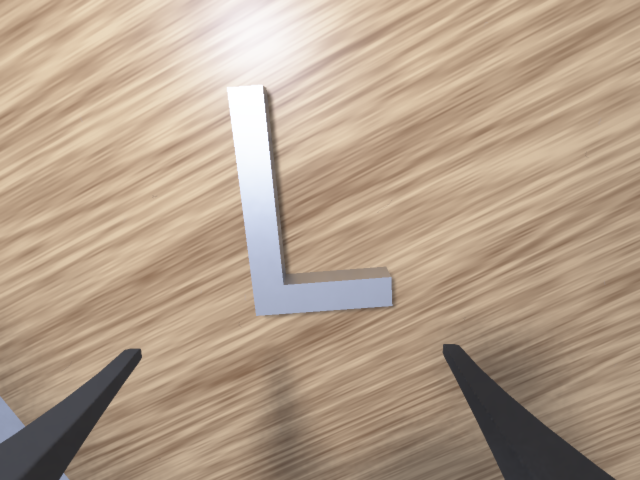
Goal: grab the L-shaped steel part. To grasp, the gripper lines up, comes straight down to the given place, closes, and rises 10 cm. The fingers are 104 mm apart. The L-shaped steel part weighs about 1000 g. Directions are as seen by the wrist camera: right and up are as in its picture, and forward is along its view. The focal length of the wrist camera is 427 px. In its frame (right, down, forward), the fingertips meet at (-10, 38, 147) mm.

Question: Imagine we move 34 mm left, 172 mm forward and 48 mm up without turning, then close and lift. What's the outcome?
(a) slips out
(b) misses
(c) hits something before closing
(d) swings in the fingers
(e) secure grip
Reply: e

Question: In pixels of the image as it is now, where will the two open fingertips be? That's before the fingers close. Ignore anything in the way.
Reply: (192, 227) and (331, 225)

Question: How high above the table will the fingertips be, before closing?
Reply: 8 mm
